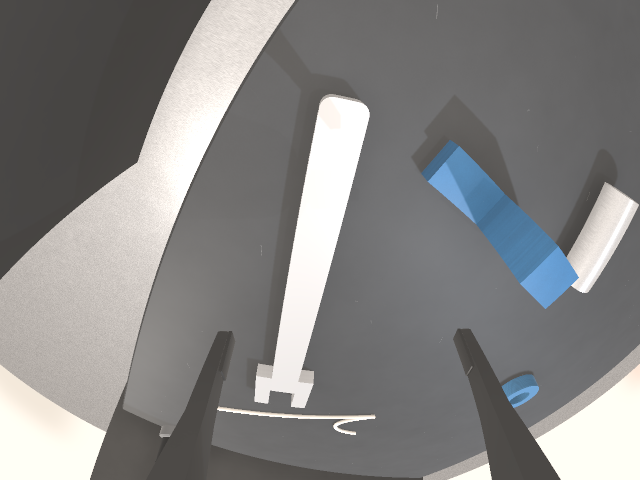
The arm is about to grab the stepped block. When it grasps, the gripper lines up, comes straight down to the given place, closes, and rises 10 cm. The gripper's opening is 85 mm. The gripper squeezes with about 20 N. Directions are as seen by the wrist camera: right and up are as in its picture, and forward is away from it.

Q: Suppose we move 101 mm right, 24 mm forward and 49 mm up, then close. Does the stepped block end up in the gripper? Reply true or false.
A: false
